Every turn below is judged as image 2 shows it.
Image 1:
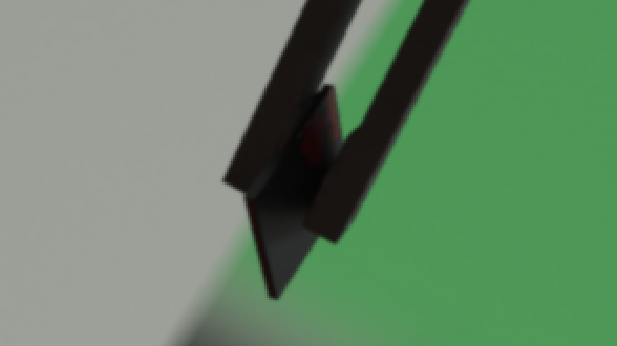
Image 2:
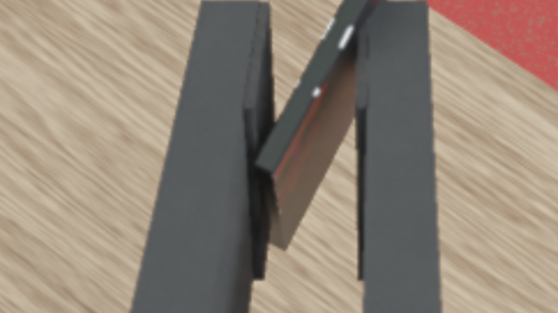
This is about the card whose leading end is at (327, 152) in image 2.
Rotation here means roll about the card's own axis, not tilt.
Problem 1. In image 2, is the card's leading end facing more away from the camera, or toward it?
Away

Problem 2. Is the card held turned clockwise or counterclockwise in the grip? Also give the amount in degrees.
Clockwise, 26 deg
